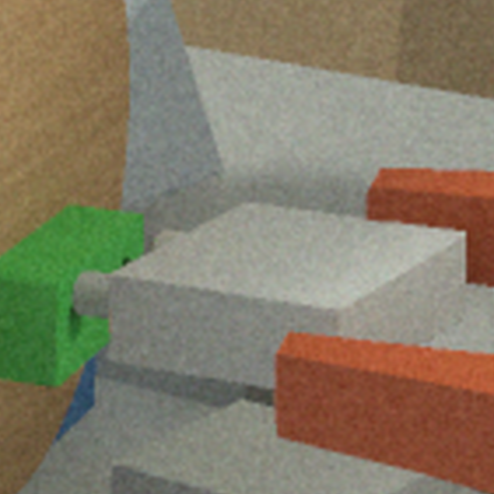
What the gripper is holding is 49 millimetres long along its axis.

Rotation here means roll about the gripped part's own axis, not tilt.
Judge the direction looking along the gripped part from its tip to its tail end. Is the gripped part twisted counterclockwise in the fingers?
Yes

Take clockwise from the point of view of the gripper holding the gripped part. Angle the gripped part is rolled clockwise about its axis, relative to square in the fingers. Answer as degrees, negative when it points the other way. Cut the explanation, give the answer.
13
